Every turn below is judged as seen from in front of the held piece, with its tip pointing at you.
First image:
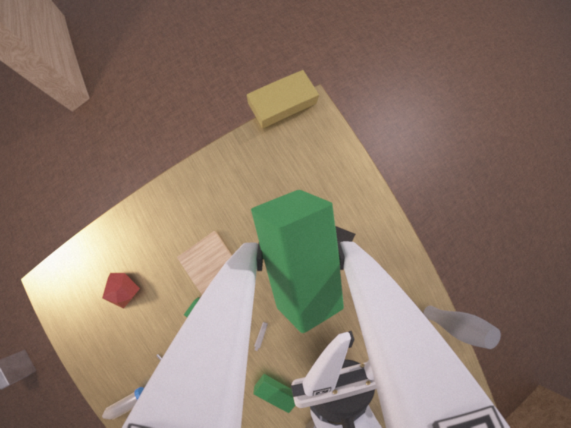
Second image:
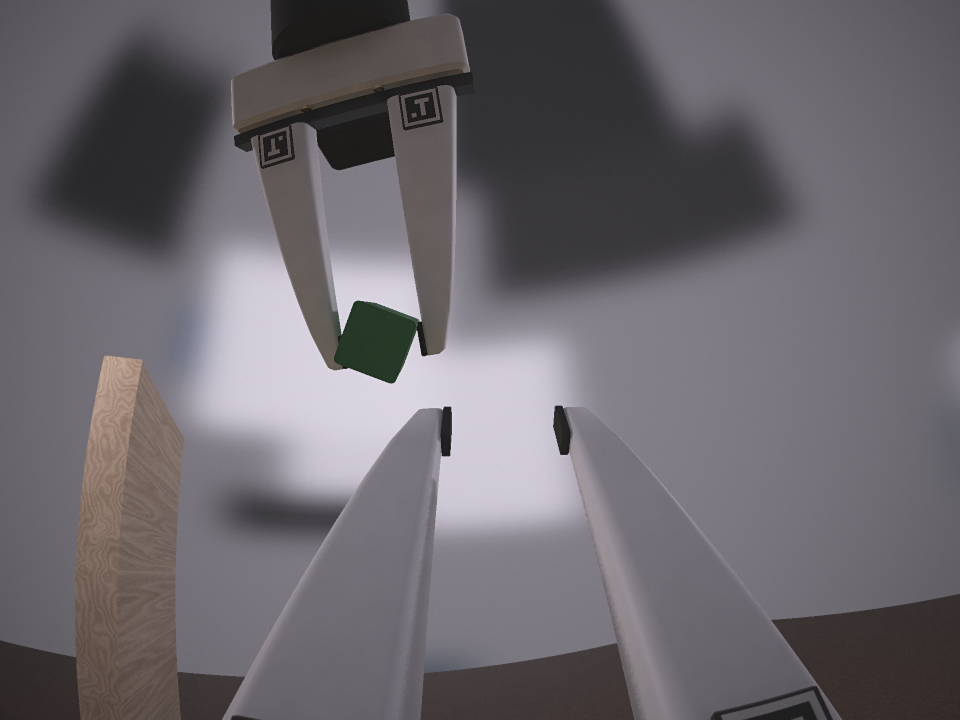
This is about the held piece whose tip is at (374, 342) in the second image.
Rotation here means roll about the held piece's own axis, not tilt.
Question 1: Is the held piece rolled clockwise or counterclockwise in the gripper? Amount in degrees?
Clockwise, 31 degrees

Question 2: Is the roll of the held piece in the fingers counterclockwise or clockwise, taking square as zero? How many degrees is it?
Clockwise, 31 degrees
